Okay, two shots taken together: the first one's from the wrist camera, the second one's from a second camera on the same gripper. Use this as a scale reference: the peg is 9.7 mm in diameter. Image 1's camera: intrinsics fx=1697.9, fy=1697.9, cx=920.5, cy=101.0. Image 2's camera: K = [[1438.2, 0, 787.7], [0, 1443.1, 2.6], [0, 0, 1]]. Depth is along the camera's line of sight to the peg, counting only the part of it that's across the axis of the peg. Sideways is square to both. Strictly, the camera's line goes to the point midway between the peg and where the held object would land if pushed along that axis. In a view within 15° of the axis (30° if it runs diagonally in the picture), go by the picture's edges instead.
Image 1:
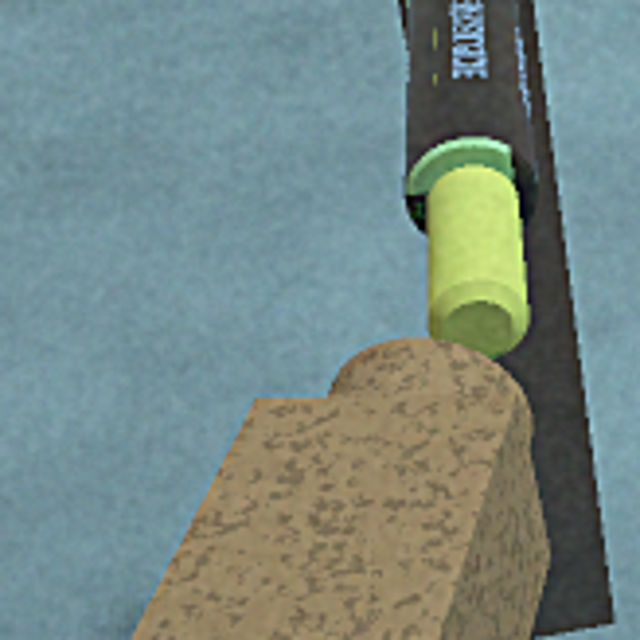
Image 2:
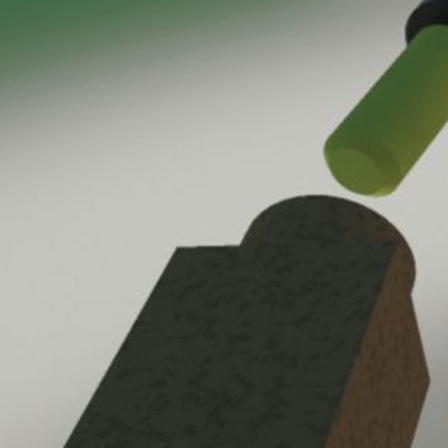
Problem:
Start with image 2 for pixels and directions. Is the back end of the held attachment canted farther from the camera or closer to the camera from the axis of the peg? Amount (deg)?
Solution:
closer, 10°
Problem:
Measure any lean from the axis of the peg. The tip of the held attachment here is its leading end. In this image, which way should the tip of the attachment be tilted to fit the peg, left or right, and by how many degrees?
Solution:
Right, 10 degrees
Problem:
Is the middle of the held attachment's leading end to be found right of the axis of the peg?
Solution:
yes
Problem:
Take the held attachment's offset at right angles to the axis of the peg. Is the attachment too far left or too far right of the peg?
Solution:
right
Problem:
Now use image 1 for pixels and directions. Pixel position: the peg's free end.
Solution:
x=478, y=329
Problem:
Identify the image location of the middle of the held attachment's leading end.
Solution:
x=432, y=415
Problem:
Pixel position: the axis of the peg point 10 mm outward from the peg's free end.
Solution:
x=481, y=392
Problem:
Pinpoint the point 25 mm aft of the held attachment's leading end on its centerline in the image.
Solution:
x=350, y=630
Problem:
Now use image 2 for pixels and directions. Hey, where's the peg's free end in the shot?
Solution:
x=355, y=171
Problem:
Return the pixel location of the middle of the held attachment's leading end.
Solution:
x=330, y=261
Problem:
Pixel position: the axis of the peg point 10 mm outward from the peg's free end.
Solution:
x=309, y=228
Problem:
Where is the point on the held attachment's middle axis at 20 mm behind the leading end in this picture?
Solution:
x=271, y=402
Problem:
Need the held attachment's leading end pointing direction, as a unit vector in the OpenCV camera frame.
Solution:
[0.00, -0.51, 0.86]
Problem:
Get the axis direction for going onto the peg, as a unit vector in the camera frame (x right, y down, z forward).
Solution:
[0.25, -0.52, 0.82]
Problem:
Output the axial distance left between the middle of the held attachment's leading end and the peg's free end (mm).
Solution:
13 mm
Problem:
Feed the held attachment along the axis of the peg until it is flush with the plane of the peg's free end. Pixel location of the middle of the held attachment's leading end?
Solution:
x=390, y=183
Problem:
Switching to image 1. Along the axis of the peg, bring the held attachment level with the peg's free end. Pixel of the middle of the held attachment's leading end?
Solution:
x=431, y=330
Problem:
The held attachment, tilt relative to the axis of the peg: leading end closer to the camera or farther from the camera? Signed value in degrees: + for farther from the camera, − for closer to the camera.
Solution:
-4
